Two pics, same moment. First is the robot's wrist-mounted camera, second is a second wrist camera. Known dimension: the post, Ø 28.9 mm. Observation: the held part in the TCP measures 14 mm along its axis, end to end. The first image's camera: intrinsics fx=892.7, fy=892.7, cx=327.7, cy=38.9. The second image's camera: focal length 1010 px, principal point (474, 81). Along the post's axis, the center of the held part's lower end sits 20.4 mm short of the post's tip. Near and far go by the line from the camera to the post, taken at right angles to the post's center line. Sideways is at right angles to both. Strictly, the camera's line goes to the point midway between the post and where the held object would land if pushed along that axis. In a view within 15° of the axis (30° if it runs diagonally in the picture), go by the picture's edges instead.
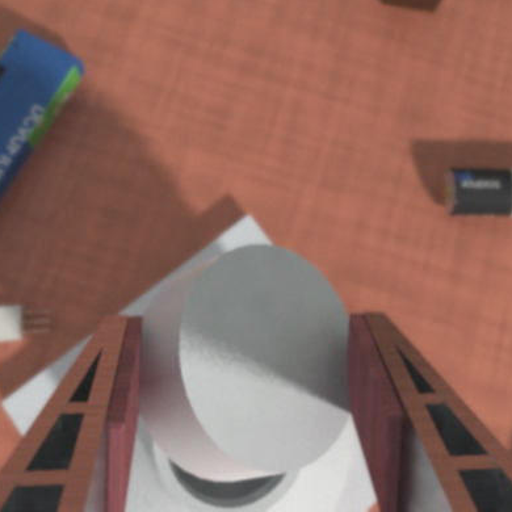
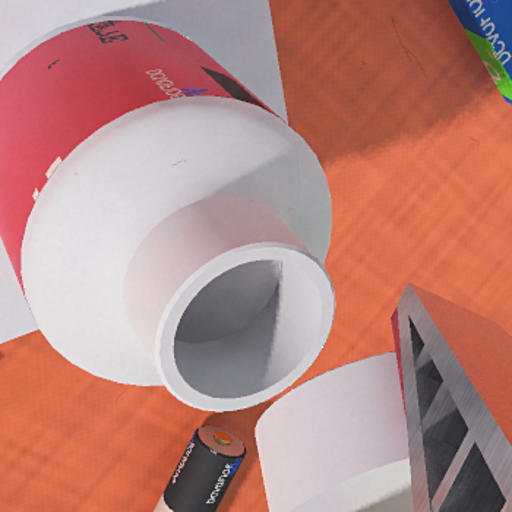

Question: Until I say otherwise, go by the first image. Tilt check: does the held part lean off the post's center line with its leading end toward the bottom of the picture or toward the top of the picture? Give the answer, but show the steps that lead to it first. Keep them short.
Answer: Leading end at (223, 368)
10 mm back along its center line: (259, 356)
If it were straight, that would be at (225, 364)
The difference has a component of 8.9 px toward the top of the picture
At about 6.93 px/mm, that's 8.9 / 6.93 = 1.3 mm
Its tail end leans asin(1.3 / 10) = 7° that way, so its leading end points toward the bottom of the picture
Answer: down
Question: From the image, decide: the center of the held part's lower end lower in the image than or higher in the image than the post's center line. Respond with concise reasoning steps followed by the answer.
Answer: Leading end at (223, 368), post at (232, 433)
Gap along the axis ≈ 20.4 mm
Pushed straight on, it lands at (220, 373)
Its miss has a component of 60.8 px toward the top of the picture
Scale that way ≈ 5.97 px/mm
Offset = 60.8 / 5.97 = 10.2 mm
Answer: higher
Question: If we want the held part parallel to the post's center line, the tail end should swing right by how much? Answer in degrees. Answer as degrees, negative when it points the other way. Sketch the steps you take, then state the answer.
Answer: Leading end at (223, 368)
10 mm back along its center line: (259, 356)
If it were straight, that would be at (225, 364)
The difference has a component of 33.7 px right
At about 6.55 px/mm, that's 33.7 / 6.55 = 5.1 mm
Its tail end leans asin(5.1 / 10) = 31° that way, so its leading end points left
Answer: -31
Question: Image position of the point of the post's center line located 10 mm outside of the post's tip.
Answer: (234, 435)
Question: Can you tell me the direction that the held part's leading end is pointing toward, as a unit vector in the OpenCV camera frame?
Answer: [-0.63, 0.42, 0.66]
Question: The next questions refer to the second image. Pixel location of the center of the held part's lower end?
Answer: (371, 401)
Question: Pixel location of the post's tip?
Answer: (250, 330)
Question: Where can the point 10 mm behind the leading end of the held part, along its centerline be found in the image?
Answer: (389, 470)
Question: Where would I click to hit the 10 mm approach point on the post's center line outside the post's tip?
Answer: (276, 365)
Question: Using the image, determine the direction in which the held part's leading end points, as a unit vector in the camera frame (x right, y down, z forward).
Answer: [-0.30, -0.77, 0.57]
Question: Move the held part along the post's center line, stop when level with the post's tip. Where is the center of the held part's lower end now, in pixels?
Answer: (312, 328)
